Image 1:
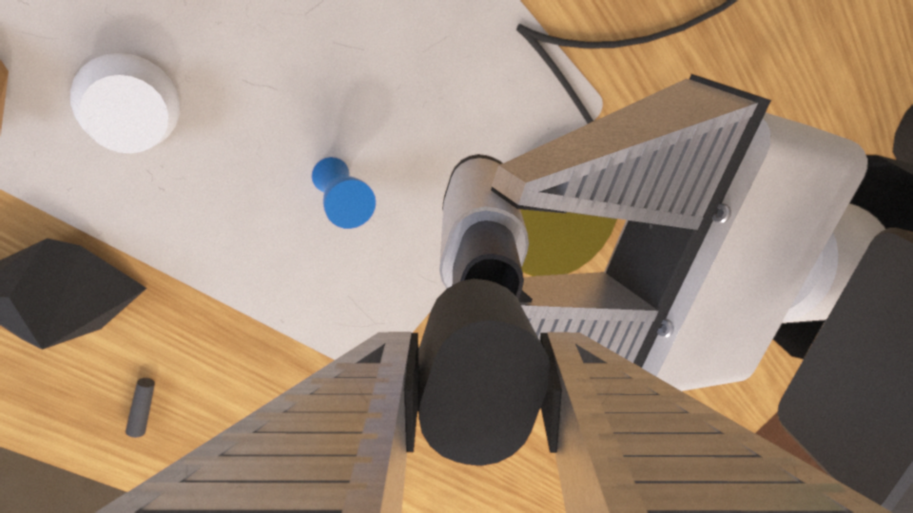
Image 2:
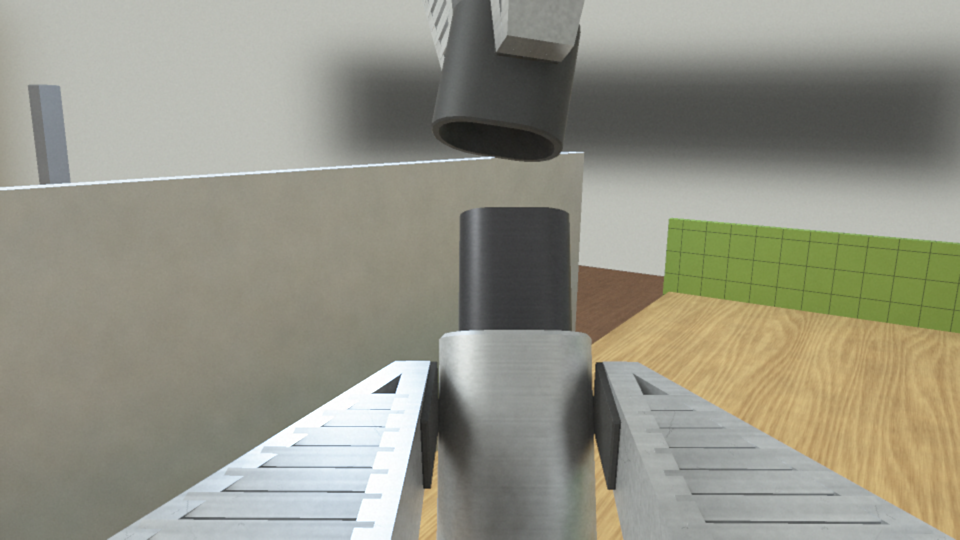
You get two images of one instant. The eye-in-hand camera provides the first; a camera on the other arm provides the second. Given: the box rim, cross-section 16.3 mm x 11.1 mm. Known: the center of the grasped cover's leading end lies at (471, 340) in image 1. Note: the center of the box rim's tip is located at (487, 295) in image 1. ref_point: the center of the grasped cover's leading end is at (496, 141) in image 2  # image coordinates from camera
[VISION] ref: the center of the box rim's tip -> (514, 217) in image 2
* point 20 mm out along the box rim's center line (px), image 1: (493, 353)
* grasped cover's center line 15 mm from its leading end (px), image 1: (480, 379)
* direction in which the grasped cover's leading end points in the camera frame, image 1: [-0.07, -0.24, 0.97]
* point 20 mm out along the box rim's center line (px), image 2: (513, 92)
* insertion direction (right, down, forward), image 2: [0.00, 0.98, -0.19]
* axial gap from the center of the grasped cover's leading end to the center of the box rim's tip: 12.9 mm
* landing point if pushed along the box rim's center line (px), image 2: (496, 221)
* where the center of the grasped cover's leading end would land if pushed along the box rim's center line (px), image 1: (469, 304)

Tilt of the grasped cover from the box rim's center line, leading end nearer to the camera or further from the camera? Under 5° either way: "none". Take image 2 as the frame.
none

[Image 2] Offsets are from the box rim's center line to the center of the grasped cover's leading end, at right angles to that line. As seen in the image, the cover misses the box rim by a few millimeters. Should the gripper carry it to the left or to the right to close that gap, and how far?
To the right, 2.7 mm

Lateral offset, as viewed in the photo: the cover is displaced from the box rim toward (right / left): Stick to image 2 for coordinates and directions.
Left

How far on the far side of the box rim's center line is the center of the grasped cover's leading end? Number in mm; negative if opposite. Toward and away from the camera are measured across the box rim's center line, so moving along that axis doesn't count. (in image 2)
2.5

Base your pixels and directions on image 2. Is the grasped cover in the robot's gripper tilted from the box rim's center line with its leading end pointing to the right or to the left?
left

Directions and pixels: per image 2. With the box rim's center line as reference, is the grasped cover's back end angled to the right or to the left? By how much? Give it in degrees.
right, 9.4°

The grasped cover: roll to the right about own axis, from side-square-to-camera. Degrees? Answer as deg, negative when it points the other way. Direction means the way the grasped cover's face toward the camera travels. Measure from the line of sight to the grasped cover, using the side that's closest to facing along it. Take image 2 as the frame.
-3.9

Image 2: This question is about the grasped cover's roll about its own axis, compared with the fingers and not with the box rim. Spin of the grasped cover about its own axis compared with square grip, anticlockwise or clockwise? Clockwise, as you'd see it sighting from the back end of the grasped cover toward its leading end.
clockwise

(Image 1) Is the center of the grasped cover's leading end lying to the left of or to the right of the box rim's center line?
left

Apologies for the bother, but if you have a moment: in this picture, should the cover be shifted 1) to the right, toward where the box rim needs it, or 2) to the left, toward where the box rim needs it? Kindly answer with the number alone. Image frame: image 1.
1
